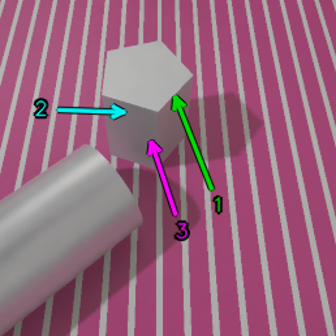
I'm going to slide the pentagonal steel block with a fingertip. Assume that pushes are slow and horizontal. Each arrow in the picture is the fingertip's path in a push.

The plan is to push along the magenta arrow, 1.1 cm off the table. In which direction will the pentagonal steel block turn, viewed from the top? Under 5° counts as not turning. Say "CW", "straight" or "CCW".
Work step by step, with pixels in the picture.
The push goes from (175, 214) to (151, 142).
In the picture, it goes mostly up.
The center of mass is at (144, 107). Projected to the push's height, it's at (144, 121).
The push's line passes through the center of mass.
Pushing up, through the center of mass, slides it with almost no turn.
Answer: straight
